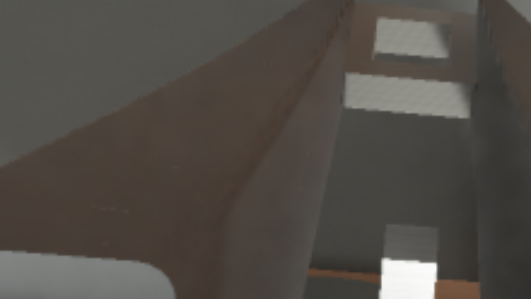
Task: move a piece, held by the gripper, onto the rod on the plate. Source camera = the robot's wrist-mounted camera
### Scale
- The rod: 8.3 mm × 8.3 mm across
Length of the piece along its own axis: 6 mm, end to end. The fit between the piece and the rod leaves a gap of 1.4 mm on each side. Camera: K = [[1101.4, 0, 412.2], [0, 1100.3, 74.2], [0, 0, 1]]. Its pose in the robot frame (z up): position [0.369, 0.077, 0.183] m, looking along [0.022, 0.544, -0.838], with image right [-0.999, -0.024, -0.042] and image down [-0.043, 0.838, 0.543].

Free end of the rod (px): [411, 243]
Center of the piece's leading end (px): [409, 76]
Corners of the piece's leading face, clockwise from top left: [352, 36], [472, 47], [472, 120], [341, 108]
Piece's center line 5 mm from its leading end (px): [412, 48]
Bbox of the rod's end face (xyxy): [383, 223, 438, 263]
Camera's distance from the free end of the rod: 17.4 cm
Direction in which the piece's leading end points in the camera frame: [-0.08, 0.81, 0.58]
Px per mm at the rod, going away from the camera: 4.3
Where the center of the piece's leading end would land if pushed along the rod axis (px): [398, 215]
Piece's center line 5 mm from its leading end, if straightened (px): [412, 47]
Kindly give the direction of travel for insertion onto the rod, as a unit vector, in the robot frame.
[0.04, 1.00, 0.00]
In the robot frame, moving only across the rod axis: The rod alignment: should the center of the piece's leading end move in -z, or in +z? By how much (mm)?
+z, 6.4 mm
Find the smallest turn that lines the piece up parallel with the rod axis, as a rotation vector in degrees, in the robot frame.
[2, 0, 1]
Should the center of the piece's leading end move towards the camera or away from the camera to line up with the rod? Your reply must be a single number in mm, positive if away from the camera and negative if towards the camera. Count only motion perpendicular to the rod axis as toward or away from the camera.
-6.4
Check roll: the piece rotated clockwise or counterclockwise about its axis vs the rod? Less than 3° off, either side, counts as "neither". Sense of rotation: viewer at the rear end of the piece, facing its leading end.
neither
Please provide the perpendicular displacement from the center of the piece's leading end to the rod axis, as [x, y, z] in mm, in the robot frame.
[-2.3, 0.1, 6.4]
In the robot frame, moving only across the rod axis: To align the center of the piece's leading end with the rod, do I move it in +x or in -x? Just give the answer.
-x
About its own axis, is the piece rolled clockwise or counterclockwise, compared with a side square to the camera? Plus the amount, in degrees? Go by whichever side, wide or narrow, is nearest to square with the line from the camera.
0°
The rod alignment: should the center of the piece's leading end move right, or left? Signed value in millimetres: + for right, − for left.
+2.4
